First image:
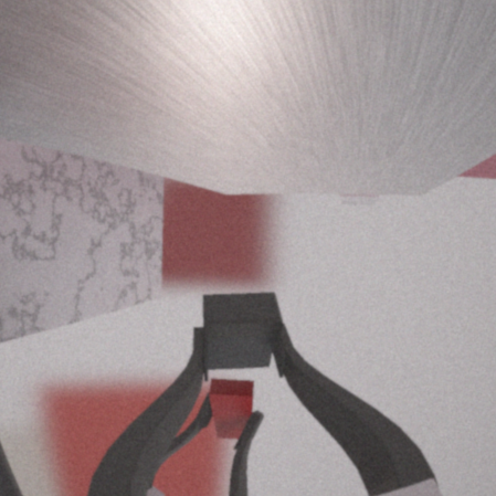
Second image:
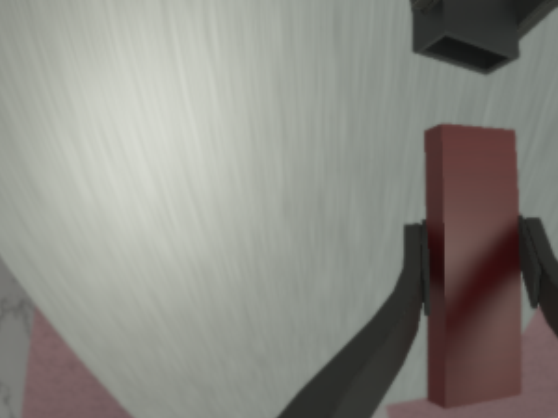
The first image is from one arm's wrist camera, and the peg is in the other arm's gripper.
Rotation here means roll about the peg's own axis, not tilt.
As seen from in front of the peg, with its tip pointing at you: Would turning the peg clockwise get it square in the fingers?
Yes
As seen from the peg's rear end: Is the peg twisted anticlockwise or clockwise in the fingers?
Clockwise
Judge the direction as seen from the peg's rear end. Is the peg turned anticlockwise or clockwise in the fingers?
Clockwise
